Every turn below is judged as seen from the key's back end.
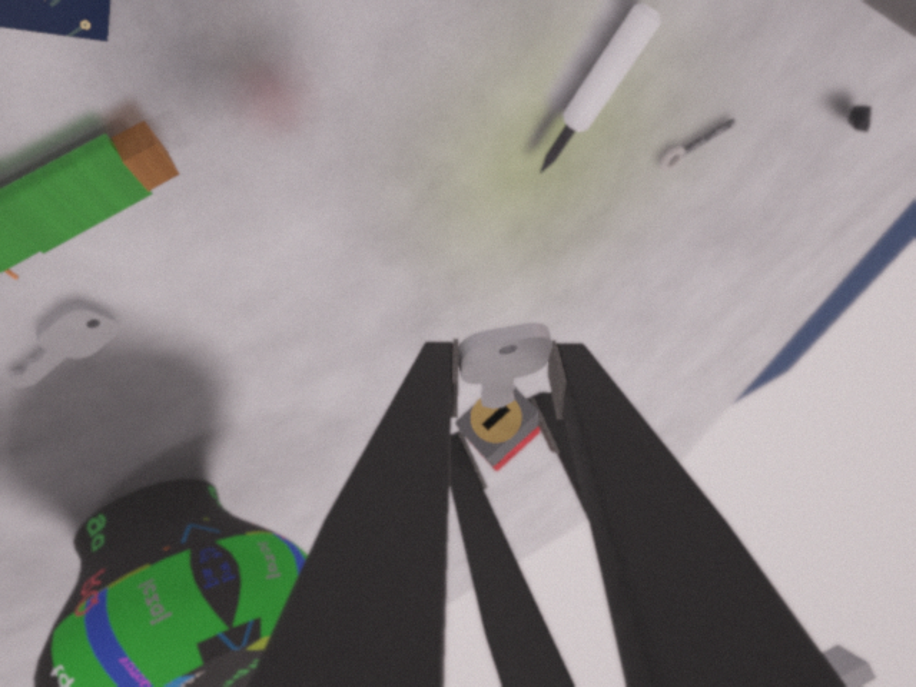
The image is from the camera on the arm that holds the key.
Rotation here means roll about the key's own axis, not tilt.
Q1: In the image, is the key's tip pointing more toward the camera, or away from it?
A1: away
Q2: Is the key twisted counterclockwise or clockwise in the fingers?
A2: counterclockwise
